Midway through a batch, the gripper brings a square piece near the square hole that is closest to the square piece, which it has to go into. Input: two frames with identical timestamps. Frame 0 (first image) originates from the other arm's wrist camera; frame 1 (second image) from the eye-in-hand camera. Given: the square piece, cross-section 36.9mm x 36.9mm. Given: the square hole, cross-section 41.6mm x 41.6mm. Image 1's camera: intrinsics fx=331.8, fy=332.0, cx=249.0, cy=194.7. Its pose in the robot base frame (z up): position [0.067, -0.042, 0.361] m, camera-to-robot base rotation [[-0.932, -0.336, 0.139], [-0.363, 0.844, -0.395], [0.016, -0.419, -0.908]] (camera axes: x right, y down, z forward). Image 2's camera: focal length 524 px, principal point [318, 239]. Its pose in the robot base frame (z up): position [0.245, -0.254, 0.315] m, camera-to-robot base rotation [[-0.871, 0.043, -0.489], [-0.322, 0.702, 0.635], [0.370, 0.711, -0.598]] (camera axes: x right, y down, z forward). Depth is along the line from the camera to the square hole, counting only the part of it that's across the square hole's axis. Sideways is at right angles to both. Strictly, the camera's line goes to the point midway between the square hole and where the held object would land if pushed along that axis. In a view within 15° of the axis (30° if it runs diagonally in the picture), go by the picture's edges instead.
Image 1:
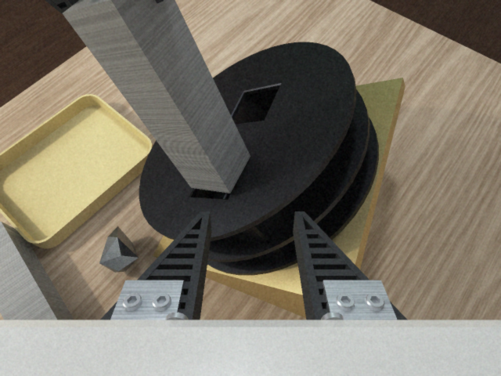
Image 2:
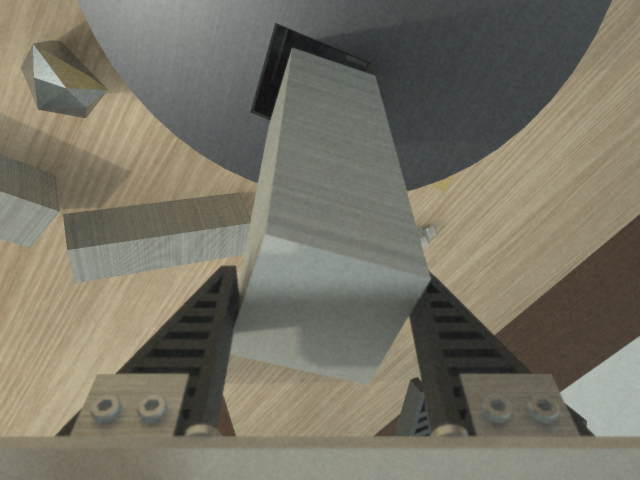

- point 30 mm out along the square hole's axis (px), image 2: [292, 118]
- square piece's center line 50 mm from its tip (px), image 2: [320, 153]
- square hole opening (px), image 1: [218, 175]
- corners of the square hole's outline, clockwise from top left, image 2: [276, 25], [368, 64], [335, 145], [252, 111]
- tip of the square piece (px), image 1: [220, 171]
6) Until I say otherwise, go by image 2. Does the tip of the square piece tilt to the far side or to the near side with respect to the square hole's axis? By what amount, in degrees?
far side, 7°
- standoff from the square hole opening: 0.006 m
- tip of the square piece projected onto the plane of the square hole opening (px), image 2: [322, 97]
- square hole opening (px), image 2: [307, 89]
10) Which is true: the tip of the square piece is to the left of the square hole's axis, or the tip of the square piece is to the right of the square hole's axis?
right
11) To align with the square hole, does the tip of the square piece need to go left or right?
left
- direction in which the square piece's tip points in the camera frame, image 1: [0.34, 0.61, 0.71]
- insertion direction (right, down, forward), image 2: [0.19, -0.61, 0.77]
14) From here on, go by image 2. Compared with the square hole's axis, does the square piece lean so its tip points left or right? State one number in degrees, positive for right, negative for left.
-9
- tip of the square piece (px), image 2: [320, 102]
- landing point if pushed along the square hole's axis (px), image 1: [224, 176]
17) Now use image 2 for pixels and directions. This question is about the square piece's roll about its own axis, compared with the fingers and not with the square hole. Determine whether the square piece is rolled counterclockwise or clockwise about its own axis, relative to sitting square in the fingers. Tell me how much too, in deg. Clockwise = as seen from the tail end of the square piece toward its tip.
clockwise, 18°
